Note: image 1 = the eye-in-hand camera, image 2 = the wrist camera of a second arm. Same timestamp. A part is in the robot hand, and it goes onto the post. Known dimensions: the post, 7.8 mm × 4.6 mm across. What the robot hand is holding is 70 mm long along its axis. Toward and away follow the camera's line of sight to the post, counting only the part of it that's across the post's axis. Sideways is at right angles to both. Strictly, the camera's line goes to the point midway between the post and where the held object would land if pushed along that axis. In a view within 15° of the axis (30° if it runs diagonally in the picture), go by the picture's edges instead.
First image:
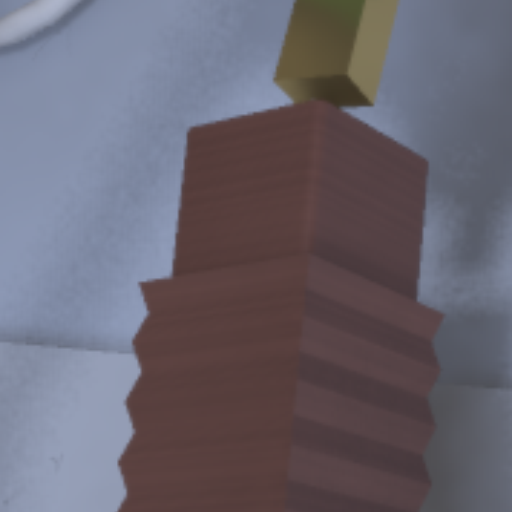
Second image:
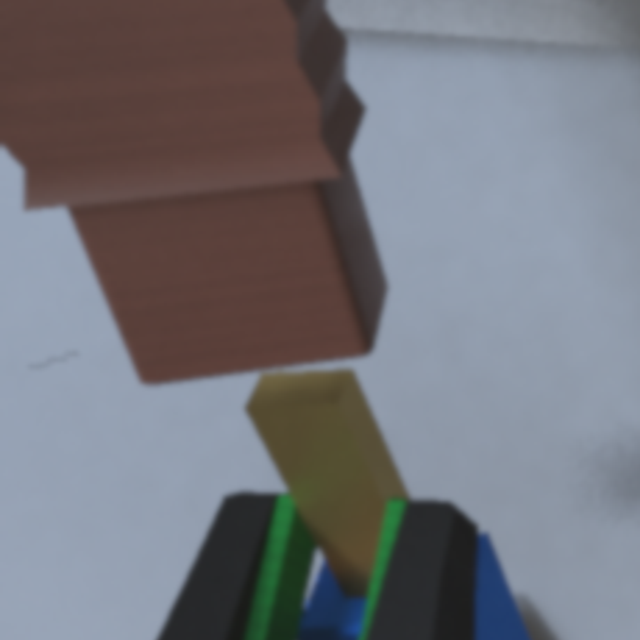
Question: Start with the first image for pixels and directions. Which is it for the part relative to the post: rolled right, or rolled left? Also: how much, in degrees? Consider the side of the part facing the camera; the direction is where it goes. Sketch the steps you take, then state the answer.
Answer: Across its leading end, its midline runs from [250, 111] to [366, 174]
Matched to the post, that would run from [263, 109] to [354, 176]
So it's rolled about 12° left
Answer: left, 12°

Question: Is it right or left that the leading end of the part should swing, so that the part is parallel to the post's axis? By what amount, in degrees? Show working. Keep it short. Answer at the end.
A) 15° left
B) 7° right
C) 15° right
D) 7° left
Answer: Leading end at [311, 144]
30 mm back along its center line: [281, 451]
If it were straight, that would be at [238, 429]
The difference has a component of 47.6 px right
At about 12.5 px/mm, that's 47.6 / 12.5 = 3.8 mm
Its back end leans asin(3.8 / 30) = 7° that way, so its leading end points left
Answer: B

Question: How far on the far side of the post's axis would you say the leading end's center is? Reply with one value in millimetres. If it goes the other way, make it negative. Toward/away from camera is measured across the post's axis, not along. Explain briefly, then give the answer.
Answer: The first image: leading end at [311, 144], post at [324, 93]
The second image: leading end at [272, 333], post at [299, 387]
Let g be the gap along the axis, d the offset away from the first image's camera, and s the offset to the right in the first image
s ≈ 0.0 mm
In the first image it looks 4.9 mm out along the axis: 0.83 g + 0.56 d = 4.9
In the second image it looks 0.0 mm across the axis (right is positive): 0.95 d - 0.32 s = 0.0
Solving: g = 5.9 mm, d = 0.0 mm
Answer: 0.0

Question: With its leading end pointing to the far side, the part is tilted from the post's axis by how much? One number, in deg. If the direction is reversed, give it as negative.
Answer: -8
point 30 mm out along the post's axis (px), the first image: [253, 368]
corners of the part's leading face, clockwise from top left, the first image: [183, 126], [321, 95], [433, 161], [302, 187]
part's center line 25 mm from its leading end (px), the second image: [165, 27]
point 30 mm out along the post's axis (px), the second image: [143, 66]
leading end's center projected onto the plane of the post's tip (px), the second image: [299, 387]
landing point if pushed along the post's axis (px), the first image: [324, 93]
